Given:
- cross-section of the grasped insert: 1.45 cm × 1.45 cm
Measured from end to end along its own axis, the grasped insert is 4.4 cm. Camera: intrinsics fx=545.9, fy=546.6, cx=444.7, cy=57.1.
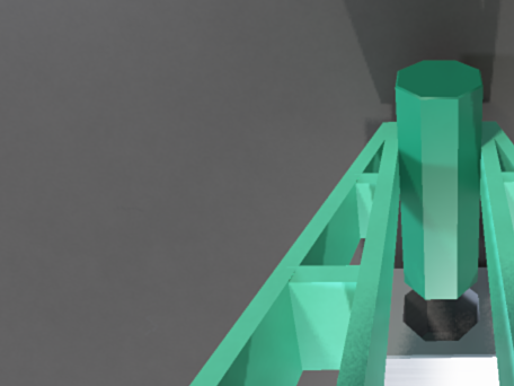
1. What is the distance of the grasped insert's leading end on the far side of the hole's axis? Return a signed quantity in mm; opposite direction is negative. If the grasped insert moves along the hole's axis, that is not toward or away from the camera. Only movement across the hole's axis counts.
1

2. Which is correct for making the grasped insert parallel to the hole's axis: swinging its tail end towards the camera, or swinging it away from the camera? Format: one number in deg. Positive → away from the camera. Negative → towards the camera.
0

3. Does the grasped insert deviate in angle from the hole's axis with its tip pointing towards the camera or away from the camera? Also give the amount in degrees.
0°

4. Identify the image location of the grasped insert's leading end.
(440, 271)

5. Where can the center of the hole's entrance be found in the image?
(441, 307)

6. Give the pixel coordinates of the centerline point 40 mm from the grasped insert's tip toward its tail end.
(439, 96)

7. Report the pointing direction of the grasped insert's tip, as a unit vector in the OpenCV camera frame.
[0.00, 0.91, 0.41]

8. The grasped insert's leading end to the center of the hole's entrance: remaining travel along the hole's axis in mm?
10 mm

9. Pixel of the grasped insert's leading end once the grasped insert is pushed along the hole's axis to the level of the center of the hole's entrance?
(441, 305)

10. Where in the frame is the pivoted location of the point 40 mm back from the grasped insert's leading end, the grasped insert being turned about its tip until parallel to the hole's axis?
(439, 96)
